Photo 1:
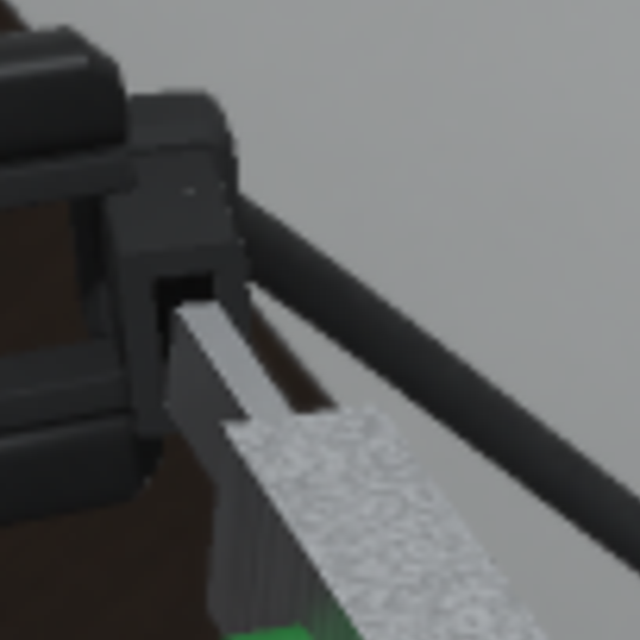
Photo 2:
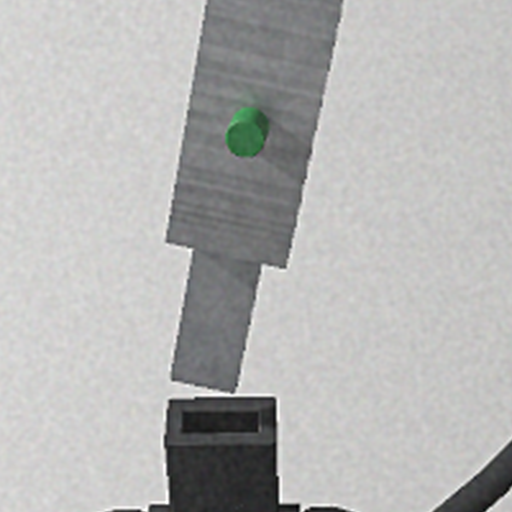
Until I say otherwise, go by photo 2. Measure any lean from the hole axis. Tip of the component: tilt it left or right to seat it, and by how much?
Right by 12.8°

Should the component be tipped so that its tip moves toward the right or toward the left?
Its tip should move toward the right.

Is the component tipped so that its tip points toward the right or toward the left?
Its tip points toward the left.

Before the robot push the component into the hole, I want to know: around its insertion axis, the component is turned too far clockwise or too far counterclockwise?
Too far clockwise

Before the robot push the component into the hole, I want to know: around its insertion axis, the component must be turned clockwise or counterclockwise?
Counterclockwise

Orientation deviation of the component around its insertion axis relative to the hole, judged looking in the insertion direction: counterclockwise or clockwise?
clockwise

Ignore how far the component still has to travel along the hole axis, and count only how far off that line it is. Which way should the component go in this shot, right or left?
It should go right.

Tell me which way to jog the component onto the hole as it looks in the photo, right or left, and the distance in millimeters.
Right, 1.4 millimeters

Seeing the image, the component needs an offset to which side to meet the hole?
The right

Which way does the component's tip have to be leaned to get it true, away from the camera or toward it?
Away

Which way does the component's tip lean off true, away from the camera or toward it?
Toward

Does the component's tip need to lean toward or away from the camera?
It needs to lean away from the camera.
